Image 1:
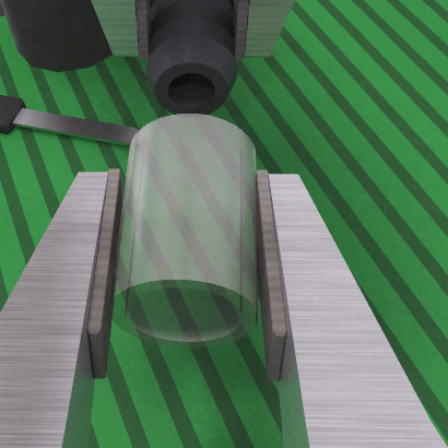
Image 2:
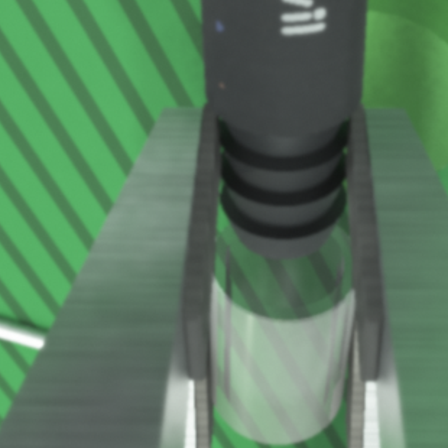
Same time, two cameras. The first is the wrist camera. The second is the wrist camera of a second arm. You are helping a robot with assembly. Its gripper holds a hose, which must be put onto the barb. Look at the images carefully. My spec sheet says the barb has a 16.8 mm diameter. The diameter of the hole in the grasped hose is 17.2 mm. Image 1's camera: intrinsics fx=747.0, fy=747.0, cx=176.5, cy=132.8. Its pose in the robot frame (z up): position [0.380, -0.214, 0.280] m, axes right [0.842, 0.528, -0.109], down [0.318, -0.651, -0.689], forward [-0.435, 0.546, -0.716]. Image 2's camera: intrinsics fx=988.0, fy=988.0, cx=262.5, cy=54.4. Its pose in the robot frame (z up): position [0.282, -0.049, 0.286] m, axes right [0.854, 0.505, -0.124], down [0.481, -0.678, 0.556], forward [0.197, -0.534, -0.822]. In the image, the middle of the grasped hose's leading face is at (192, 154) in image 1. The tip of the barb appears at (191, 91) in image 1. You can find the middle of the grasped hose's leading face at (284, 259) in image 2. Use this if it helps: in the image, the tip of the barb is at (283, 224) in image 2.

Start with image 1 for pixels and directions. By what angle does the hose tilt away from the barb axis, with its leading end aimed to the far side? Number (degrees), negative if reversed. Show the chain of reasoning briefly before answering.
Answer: Leading end at (192, 154)
30 mm back along its center line: (183, 313)
If it were straight, that would be at (192, 304)
The difference has a component of 9.9 px to the far side
At about 3.73 px/mm, that's 9.9 / 3.73 = 2.7 mm
Its rear end leans asin(2.7 / 30) = 5° that way, so its leading end points to the near side
Final answer: -5
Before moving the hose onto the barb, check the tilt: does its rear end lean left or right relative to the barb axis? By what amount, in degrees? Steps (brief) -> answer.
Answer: Leading end at (192, 154)
30 mm back along its center line: (183, 313)
If it were straight, that would be at (192, 304)
The difference has a component of 8.7 px left
At about 6.87 px/mm, that's 8.7 / 6.87 = 1.3 mm
Its rear end leans asin(1.3 / 30) = 2° that way, so its leading end points right
Final answer: left, 2°
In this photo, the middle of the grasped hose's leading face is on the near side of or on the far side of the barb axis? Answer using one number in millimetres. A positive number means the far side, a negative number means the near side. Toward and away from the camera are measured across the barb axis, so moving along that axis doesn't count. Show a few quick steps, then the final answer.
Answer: Image 1: leading end at (192, 154), barb at (191, 91)
Image 2: leading end at (284, 259), barb at (283, 224)
Let g be the gap along the axis, d the offset away from image 1's camera, and s the offset to the right in image 1
s ≈ 0.2 mm
In image 1 it looks 10.9 mm out along the axis: 0.66 g + 0.75 d = 10.9
In image 2 it looks 5.0 mm out along the axis: 0.74 g - 0.67 d = 5.0
Solving: g = 11.1 mm, d = 4.8 mm
Final answer: +4.8
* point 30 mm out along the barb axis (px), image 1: (190, 223)
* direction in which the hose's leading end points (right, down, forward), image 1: [0.06, -0.76, 0.64]
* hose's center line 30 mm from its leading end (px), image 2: (276, 381)
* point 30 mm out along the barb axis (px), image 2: (282, 373)
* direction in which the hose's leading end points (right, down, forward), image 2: [0.03, -0.79, -0.61]
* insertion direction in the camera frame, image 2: [-0.01, -0.84, -0.54]
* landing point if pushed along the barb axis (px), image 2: (285, 201)
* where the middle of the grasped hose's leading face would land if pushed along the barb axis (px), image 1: (192, 110)
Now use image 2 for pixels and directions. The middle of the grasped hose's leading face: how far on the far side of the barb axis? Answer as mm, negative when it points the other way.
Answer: +4.8
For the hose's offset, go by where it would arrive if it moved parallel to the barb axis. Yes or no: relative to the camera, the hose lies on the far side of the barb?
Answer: Yes
